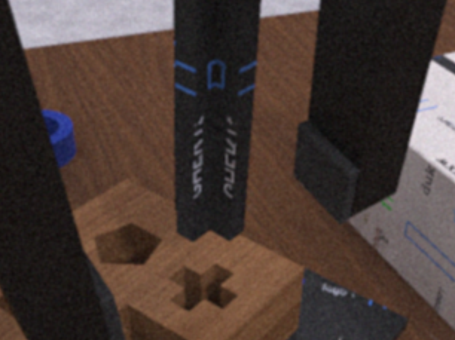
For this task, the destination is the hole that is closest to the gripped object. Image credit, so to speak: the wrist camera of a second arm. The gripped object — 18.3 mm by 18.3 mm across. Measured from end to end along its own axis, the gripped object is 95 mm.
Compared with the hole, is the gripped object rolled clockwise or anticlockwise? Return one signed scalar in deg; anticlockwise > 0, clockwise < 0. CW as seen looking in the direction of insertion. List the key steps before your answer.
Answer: Across its bottom, its midline runs from (182, 205) to (236, 236)
Matched to the hole, that would run from (181, 205) to (237, 235)
So it's rolled about 1° clockwise
Answer: -1

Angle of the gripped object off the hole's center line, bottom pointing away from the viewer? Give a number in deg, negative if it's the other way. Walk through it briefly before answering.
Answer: If it were straight, the gripped object would be seen about 53° from end-on
It's seen about 51° from end-on
Its upper end leans 53 - 51 = 2° toward the viewer, so its bottom points away from the viewer
Answer: 2

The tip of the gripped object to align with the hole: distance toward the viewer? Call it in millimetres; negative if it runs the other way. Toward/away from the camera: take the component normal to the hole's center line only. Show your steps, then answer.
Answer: Bottom at (208, 220), hole at (202, 286)
Gap along the axis ≈ 24.3 mm
Pushed straight in, it lands at (209, 290)
Its miss has a component of 3.9 px toward the viewer
Scale that way ≈ 2.46 px/mm
Offset = 3.9 / 2.46 = 1.6 mm
Answer: -1.6

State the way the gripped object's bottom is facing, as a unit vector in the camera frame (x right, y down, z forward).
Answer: [-0.06, 0.76, 0.65]

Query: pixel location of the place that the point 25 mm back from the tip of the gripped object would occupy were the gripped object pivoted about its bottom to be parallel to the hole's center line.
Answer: (208, 134)

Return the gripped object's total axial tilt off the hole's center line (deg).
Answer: 3
